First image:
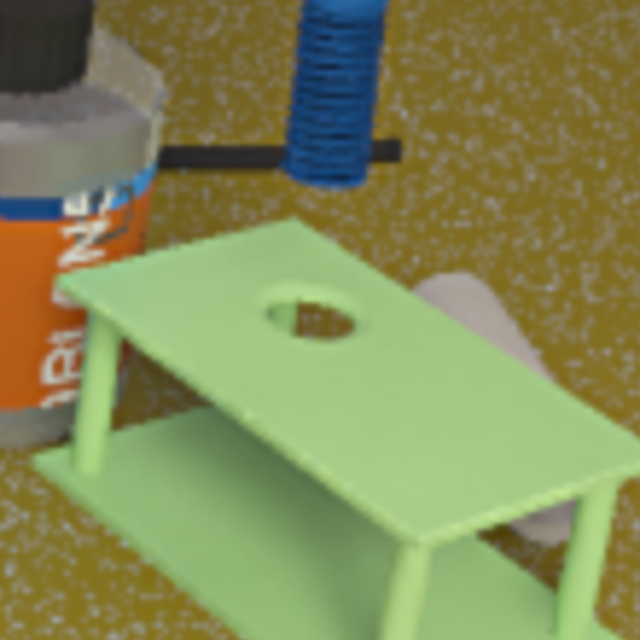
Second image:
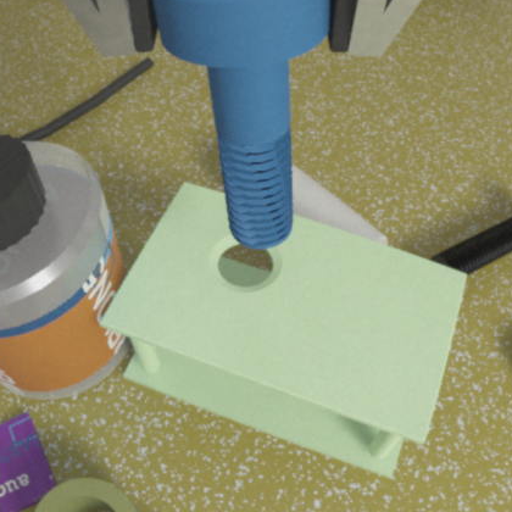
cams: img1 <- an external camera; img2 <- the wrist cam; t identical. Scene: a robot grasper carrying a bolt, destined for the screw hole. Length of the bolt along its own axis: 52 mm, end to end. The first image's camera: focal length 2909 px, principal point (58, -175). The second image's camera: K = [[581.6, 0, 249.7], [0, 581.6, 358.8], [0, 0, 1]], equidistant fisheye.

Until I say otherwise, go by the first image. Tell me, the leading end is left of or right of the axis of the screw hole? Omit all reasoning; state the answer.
left
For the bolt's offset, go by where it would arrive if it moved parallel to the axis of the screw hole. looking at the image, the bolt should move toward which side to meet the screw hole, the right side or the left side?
the right side
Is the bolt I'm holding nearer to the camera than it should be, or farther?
It's nearer than it should be.
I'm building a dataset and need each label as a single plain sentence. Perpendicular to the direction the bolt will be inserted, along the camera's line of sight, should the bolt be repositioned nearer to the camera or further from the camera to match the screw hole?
It should be repositioned further from the camera.
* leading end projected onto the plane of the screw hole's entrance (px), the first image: (297, 345)
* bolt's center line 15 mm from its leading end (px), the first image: (336, 68)
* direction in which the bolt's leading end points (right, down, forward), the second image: [0.07, 0.49, 0.87]
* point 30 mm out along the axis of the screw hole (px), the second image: (245, 171)
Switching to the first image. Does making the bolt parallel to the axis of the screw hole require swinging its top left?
no
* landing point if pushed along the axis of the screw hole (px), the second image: (258, 298)
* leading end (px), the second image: (261, 226)
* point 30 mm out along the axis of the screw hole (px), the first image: (342, 117)
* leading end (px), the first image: (324, 175)
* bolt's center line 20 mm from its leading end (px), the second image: (254, 143)
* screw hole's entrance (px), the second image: (245, 261)
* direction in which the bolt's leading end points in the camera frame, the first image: [-0.09, 0.97, 0.22]
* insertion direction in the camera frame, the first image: [-0.11, 0.94, 0.31]
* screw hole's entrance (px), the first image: (312, 311)
